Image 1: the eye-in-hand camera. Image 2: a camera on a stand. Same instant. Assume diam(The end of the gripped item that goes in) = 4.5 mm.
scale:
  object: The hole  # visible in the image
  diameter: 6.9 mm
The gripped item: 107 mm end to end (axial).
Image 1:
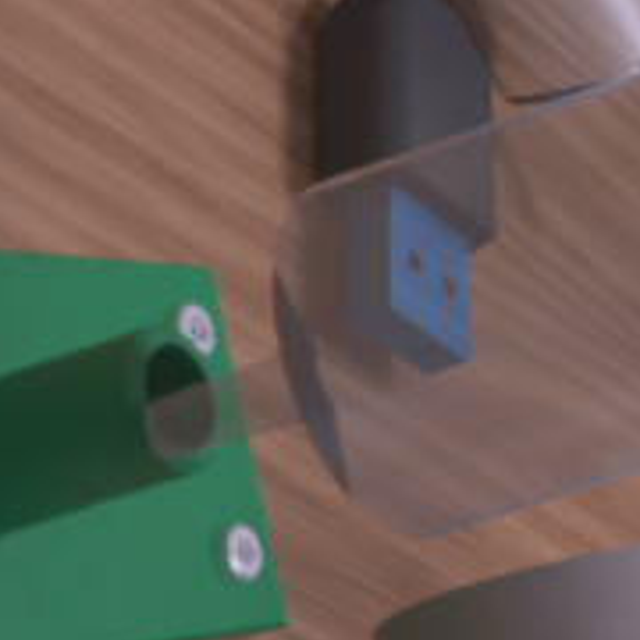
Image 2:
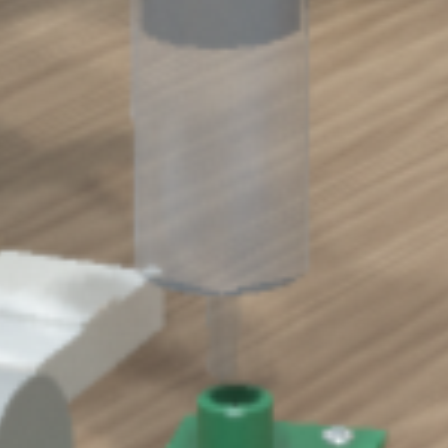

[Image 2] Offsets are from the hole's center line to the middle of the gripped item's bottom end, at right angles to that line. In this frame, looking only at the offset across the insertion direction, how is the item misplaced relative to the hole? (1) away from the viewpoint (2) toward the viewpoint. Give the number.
1

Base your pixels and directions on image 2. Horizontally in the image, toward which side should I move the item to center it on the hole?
The right.
